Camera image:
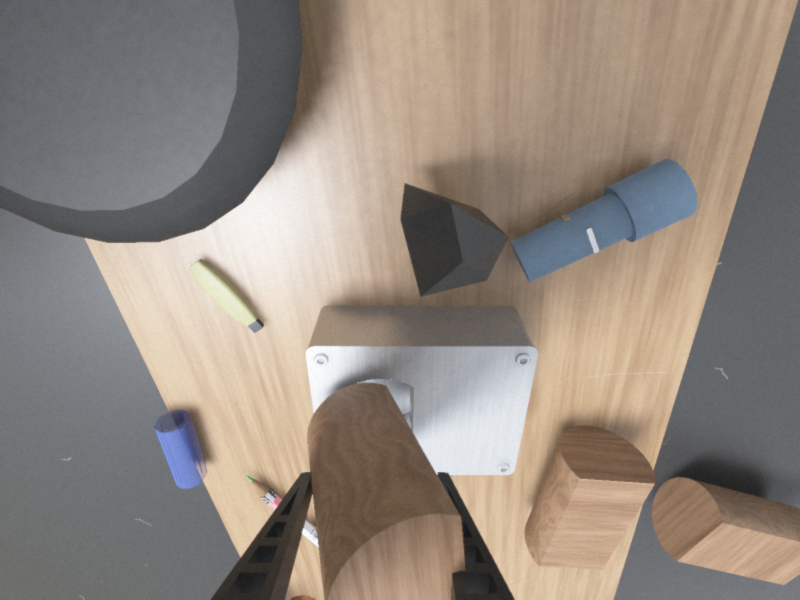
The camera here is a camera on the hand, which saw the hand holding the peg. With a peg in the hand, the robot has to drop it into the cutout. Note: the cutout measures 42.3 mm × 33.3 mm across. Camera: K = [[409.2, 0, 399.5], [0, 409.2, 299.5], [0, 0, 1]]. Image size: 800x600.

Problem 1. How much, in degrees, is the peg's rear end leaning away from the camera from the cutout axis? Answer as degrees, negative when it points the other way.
-16

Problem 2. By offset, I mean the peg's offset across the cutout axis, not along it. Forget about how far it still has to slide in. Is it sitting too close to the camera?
Yes

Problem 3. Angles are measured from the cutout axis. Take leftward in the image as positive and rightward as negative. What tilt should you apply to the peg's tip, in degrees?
-14°

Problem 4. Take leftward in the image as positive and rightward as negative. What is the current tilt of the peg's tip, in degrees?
14°

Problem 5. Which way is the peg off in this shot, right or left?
It's off to the left.

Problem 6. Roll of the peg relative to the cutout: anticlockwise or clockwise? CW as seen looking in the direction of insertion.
Anticlockwise
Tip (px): [362, 432]
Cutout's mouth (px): [381, 420]
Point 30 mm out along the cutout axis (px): [378, 485]
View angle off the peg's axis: 33 degrees
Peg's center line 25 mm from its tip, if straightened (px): [355, 490]
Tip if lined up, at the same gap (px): [380, 436]
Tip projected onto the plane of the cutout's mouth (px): [363, 416]
